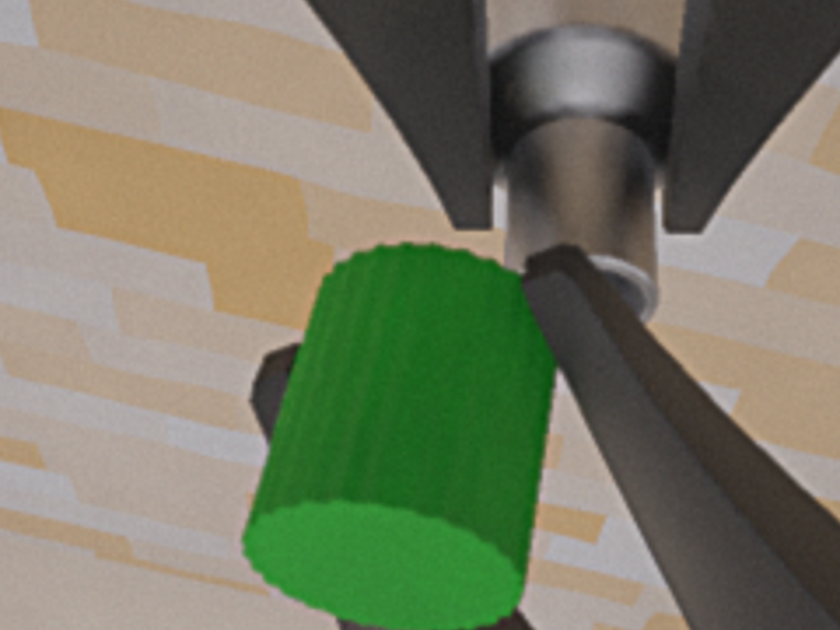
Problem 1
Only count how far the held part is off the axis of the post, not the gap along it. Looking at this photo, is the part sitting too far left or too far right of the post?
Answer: It's sitting too far left.

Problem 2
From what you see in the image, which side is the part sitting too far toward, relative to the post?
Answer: The left

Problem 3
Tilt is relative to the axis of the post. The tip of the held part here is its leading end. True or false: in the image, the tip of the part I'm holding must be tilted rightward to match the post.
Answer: False

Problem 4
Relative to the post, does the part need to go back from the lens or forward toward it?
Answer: Back from the lens, 12 mm.

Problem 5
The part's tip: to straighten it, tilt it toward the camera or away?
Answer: Toward, by 3°.
